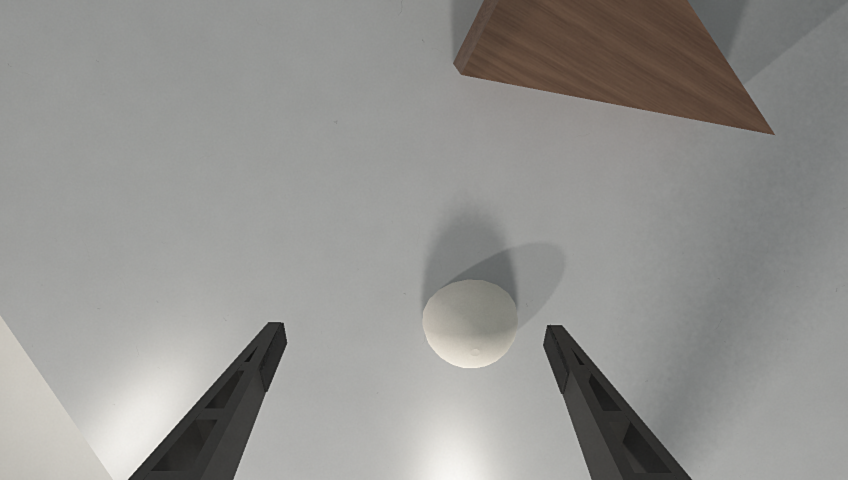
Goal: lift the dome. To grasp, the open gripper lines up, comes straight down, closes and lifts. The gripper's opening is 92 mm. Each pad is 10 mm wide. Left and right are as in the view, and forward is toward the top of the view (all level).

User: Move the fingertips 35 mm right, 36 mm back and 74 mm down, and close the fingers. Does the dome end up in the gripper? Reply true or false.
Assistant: false

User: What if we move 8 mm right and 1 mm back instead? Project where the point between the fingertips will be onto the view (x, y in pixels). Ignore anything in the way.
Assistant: (438, 336)

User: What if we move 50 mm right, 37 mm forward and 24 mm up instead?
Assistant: (606, 285)
